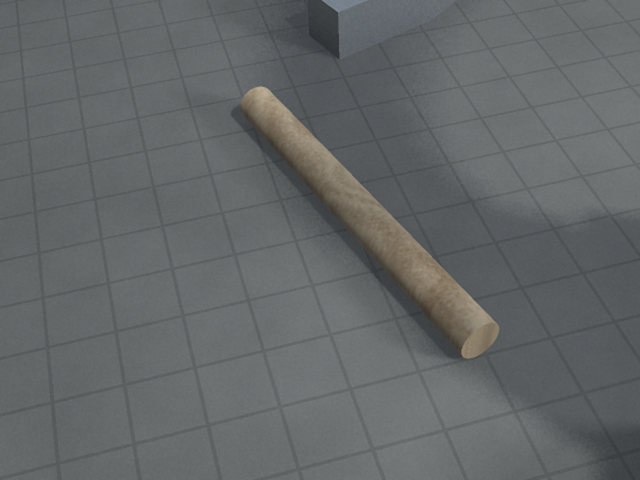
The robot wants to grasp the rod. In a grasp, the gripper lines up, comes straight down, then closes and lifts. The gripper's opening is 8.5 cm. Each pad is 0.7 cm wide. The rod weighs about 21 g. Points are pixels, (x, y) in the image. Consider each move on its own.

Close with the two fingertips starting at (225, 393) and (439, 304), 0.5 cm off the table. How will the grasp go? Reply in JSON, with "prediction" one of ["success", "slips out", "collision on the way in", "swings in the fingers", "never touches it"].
{"prediction": "collision on the way in"}

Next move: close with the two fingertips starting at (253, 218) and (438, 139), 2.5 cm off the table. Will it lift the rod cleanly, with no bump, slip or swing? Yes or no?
No

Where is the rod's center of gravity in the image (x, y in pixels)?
(353, 205)

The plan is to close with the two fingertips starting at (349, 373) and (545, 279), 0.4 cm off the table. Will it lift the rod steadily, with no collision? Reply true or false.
true

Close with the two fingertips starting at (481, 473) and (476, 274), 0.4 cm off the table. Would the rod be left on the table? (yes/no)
yes

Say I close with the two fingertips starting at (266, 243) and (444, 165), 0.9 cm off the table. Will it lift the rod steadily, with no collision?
Yes

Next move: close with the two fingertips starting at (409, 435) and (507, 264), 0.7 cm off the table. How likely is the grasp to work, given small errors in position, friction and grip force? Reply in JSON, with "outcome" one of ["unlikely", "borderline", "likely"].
{"outcome": "borderline"}

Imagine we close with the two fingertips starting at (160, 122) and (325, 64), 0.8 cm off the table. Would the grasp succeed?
No
